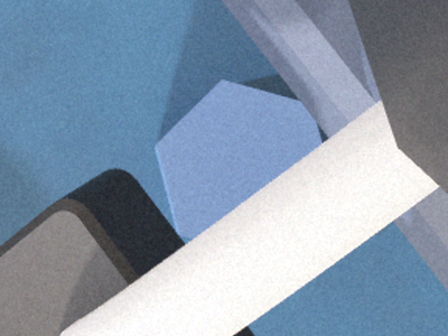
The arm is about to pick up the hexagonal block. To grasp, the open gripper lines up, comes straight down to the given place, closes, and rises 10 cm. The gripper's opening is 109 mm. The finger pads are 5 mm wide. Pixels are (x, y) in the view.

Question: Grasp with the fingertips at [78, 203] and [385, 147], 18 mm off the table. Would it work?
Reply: Yes.
